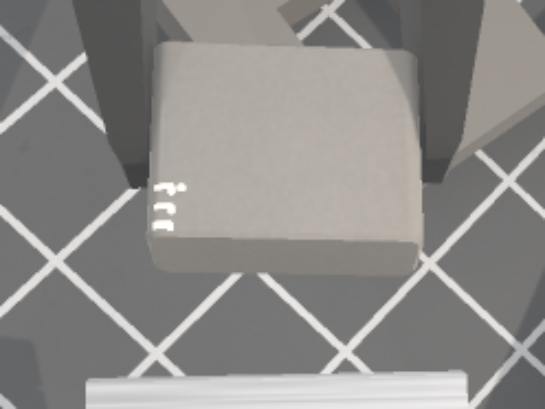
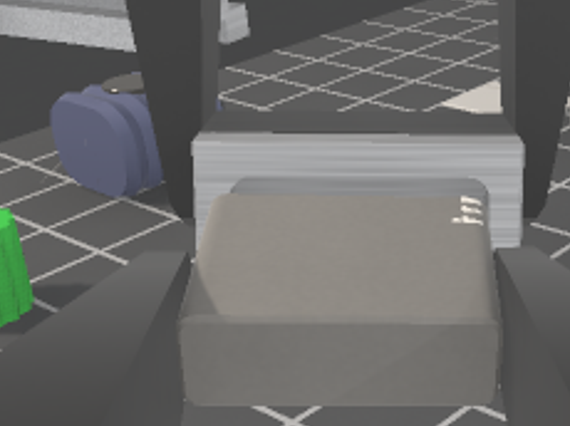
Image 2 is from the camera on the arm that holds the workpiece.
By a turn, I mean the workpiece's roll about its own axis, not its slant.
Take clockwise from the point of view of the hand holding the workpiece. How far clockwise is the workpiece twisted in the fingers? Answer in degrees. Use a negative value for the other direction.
0
